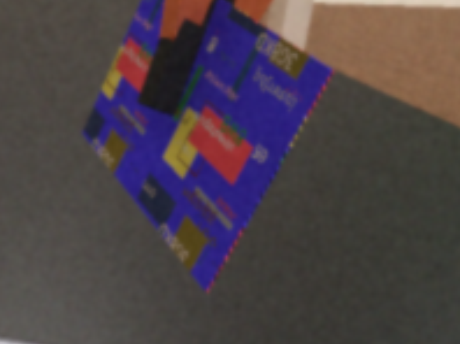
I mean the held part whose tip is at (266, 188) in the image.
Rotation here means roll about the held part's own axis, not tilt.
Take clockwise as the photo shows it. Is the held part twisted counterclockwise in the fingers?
Yes

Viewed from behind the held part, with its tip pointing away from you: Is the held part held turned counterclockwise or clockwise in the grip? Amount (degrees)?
Clockwise, 3 deg

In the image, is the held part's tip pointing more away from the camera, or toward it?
Toward

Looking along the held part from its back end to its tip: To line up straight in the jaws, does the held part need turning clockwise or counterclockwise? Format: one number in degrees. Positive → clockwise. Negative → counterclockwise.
-3
